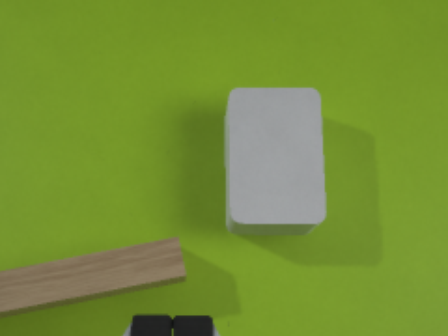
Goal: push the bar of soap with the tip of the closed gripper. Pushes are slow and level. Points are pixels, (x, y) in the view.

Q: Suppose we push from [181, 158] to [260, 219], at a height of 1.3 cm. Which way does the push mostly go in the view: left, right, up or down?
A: right

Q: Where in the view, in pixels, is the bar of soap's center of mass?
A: [272, 162]

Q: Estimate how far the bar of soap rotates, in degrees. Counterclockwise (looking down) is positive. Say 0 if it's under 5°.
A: 31
